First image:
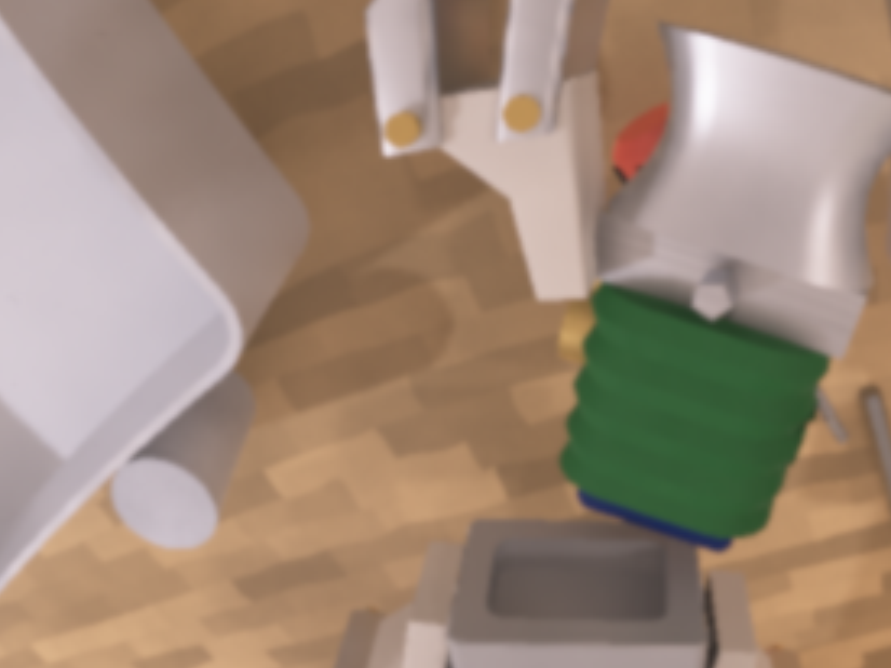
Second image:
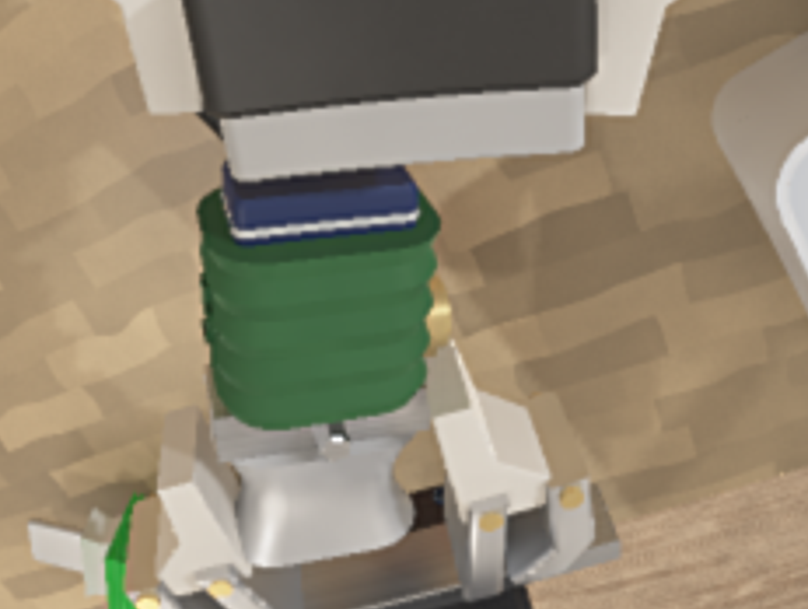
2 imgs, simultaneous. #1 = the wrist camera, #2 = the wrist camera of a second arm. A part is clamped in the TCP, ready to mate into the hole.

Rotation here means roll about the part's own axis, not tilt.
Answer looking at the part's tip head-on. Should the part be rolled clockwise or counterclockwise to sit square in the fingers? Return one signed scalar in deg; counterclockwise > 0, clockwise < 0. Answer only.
-9.7
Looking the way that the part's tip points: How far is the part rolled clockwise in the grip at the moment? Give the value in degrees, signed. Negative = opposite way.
9.7
